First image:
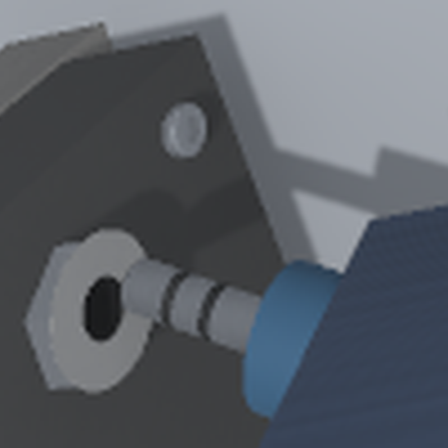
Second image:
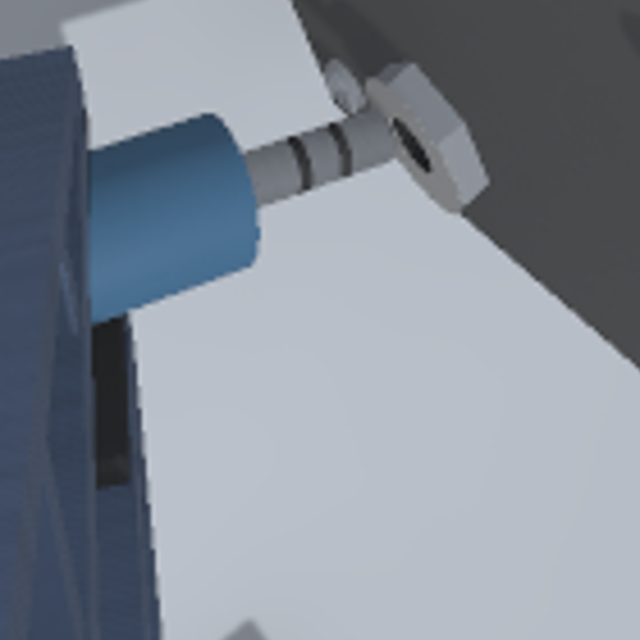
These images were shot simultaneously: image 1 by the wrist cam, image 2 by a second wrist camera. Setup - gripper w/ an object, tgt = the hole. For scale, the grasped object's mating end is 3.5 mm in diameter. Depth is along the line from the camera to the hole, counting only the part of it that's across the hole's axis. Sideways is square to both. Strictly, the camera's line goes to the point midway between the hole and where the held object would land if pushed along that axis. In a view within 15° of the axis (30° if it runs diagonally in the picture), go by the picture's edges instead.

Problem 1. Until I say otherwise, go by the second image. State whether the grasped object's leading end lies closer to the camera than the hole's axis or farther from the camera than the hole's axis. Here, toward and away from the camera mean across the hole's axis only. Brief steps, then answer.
The second image: tip at (385, 133), hole at (411, 144)
The first image: tip at (131, 282), hole at (103, 308)
Let g be the gap along the axis, d the offset away from the second image's camera, and s the offset downward in the second image
s ≈ -1.6 mm
In the second image it looks 1.1 mm out along the axis: 0.96 g + 0.28 d = 1.1
In the first image it looks -1.5 mm across the axis (down is positive): -0.97 d - 0.25 s = -1.5
Solving: g = 0.6 mm, d = 2.0 mm
Answer: Farther
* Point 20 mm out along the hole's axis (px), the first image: (298, 288)
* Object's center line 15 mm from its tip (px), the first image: (293, 338)
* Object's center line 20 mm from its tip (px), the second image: (152, 214)
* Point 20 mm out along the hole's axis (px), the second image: (202, 336)
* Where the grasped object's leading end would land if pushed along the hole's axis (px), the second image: (391, 128)
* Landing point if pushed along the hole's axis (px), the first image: (126, 283)

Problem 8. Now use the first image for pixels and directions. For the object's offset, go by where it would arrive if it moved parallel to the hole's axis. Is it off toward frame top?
Yes

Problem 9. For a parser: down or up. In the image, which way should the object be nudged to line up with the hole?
down
